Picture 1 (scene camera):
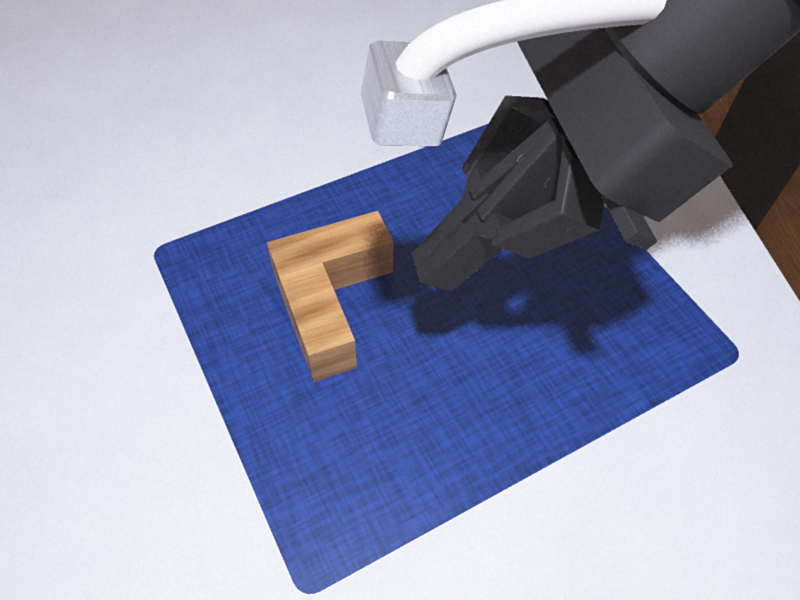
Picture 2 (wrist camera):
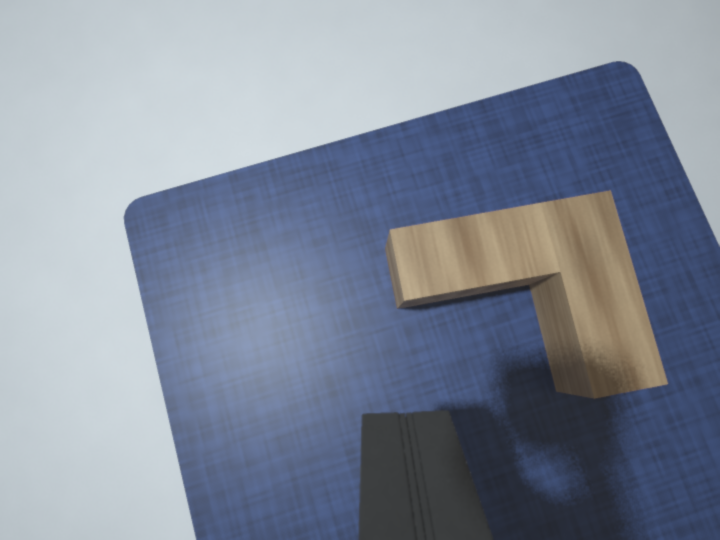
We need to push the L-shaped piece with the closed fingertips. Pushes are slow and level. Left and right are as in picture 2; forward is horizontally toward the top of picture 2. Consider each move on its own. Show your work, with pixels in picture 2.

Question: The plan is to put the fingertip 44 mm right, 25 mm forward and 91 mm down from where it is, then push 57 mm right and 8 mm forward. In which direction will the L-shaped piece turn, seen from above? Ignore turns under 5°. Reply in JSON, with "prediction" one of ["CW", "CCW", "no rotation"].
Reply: Center of mass: (529, 279)
Path: (483, 344) to (614, 326)
Looking along the push, its line passes 25 mm right of the center of mass.
Pushing on the right turns it counterclockwise.
Answer: {"prediction": "CCW"}

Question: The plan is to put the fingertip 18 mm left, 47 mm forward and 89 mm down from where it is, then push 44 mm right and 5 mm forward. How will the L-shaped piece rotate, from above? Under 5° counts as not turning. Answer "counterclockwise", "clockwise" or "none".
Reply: Center of mass: (529, 279)
Path: (341, 294) to (441, 283)
Looking along the push, its line passes 3 mm left of the center of mass.
That leaves almost no lever to turn it.
Answer: none

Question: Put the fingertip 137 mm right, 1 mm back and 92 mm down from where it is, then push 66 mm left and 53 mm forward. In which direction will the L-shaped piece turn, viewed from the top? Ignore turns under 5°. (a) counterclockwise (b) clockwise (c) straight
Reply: Center of mass: (529, 279)
Path: (704, 407) to (540, 283)
Looking along the push, its line passes 5 mm right of the center of mass.
The fingertip meets that side 49° from head-on, so it slides along it, and the force ends up left of the center of mass.
That turns it clockwise.
Answer: b

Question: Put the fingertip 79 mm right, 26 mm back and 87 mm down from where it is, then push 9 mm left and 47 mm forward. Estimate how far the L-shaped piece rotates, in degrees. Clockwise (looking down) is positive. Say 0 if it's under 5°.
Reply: Center of mass: (529, 279)
Path: (579, 472) to (548, 355)
Looking along the push, its line passes 1 mm right of the center of mass.
That leaves almost no lever to turn it.
Answer: 0

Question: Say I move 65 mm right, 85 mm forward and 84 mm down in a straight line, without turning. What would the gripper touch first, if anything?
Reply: Path of the gripper's tip: (404, 449) to (529, 206)
Height above the table: 101 mm to 16 mm
After 99 mm, a finger hits the L-shaped piece at (528, 271).
Answer: The L-shaped piece
